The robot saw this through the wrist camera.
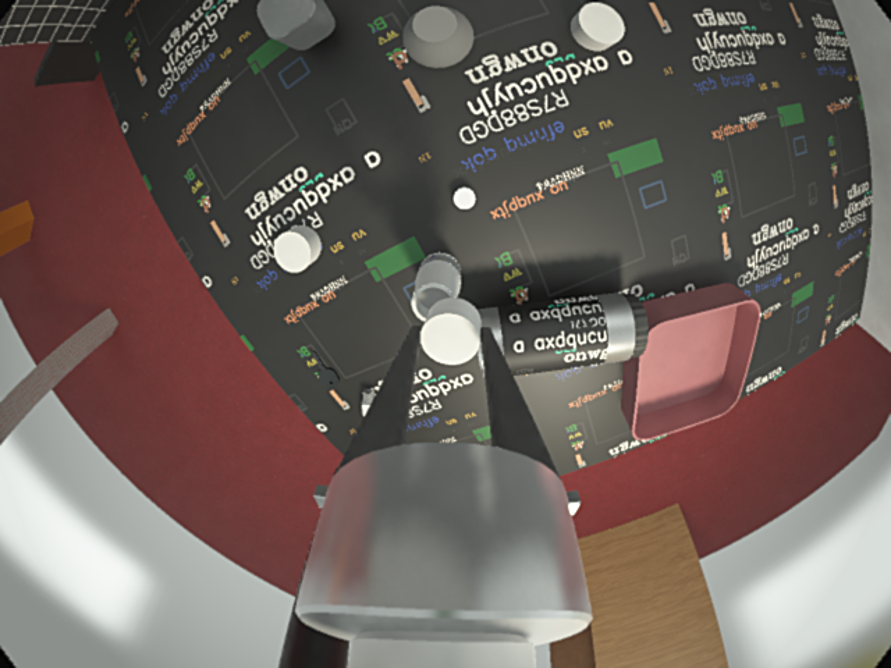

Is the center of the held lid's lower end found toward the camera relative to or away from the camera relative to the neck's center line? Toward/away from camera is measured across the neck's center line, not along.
away
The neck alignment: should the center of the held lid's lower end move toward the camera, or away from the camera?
toward
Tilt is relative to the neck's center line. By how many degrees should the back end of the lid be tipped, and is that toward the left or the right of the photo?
4°, toward the right.
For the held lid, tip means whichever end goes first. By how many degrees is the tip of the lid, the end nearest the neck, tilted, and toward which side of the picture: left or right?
4° to the right
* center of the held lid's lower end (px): [453, 322]
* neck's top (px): [433, 304]
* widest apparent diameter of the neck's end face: 43 px
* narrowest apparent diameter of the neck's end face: 39 px
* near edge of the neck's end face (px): [436, 284]
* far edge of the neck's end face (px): [431, 323]
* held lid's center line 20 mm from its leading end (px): [450, 337]
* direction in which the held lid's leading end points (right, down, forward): [0.13, -0.51, 0.85]
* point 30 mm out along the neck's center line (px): [429, 325]
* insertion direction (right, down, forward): [0.06, -0.51, 0.86]
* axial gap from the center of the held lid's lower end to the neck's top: 13.3 mm
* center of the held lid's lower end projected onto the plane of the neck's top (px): [454, 313]
